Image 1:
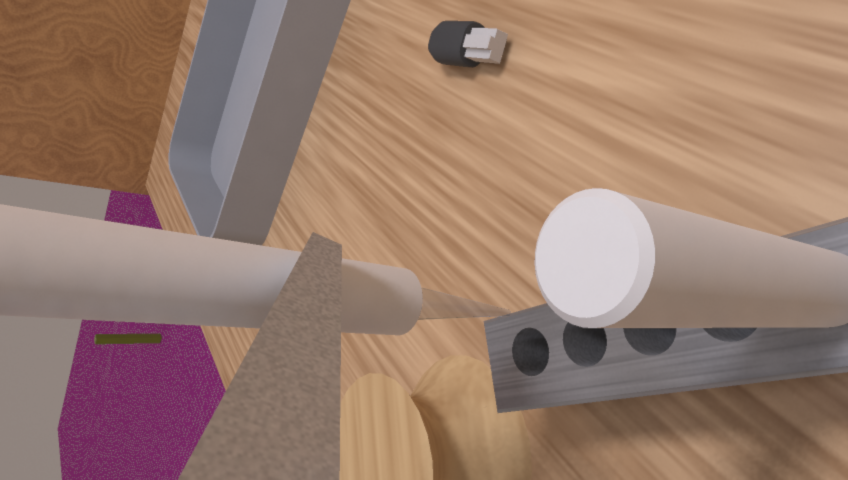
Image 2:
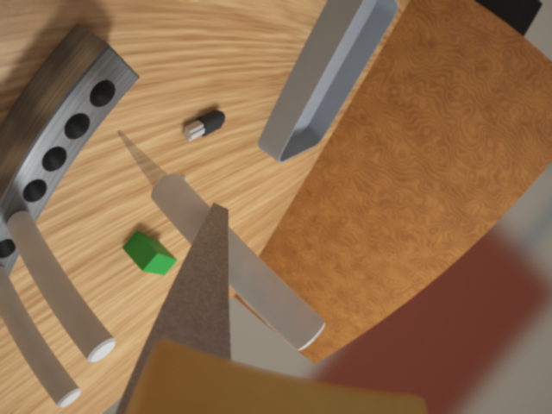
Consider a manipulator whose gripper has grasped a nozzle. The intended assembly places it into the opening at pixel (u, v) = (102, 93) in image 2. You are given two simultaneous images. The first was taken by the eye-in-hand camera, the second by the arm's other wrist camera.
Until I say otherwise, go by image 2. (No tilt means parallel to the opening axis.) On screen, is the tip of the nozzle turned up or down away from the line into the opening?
up
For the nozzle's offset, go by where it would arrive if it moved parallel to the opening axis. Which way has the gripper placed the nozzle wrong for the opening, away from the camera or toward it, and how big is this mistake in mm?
Away from the camera, 10 mm.
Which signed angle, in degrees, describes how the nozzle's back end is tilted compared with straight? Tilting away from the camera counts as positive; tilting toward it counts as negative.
+2°
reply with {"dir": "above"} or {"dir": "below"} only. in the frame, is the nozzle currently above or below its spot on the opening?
{"dir": "below"}
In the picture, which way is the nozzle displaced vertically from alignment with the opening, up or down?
Down
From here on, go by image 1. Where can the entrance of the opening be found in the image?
(530, 351)
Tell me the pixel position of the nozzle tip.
(508, 312)
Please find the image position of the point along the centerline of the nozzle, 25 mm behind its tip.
(438, 305)
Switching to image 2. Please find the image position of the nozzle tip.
(118, 131)
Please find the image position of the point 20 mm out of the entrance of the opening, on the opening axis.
(124, 114)
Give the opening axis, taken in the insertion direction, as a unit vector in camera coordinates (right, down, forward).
[-0.76, -0.62, 0.21]
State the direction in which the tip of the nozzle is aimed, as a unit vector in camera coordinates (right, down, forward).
[-0.71, -0.68, 0.18]
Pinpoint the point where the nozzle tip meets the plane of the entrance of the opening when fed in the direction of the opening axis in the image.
(103, 115)
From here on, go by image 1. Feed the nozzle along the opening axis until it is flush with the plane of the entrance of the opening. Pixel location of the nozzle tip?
(545, 313)
